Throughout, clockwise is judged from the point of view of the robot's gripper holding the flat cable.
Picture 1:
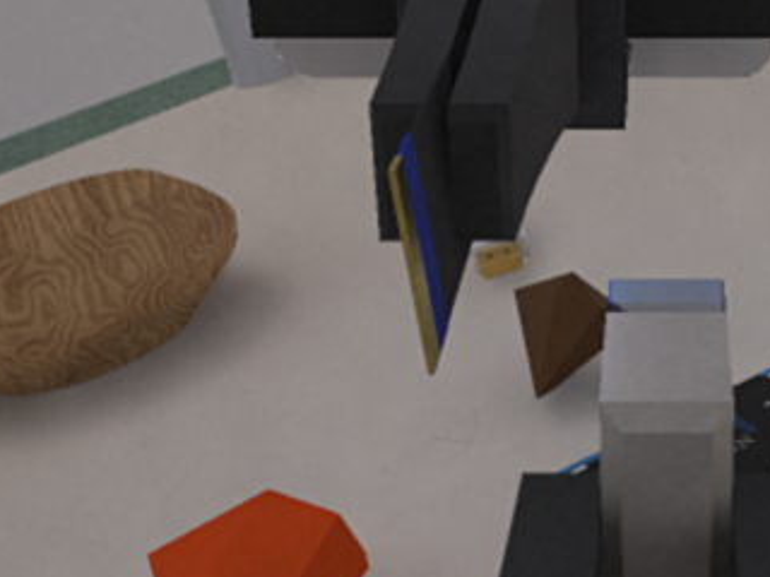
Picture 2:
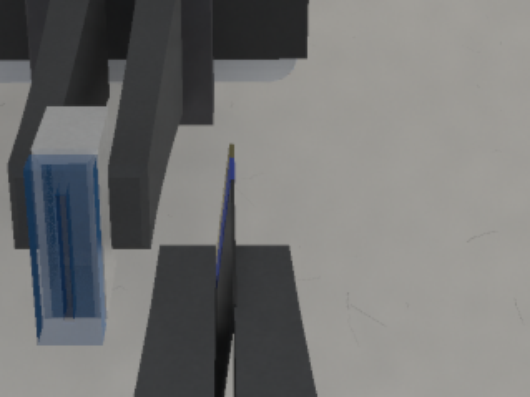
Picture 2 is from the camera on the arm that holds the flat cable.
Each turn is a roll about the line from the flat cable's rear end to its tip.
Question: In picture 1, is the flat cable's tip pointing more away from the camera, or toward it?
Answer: Toward
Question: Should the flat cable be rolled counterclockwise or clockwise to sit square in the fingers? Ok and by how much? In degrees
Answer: 6 deg counterclockwise
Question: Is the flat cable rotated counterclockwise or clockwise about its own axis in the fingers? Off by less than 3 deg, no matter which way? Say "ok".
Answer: Clockwise
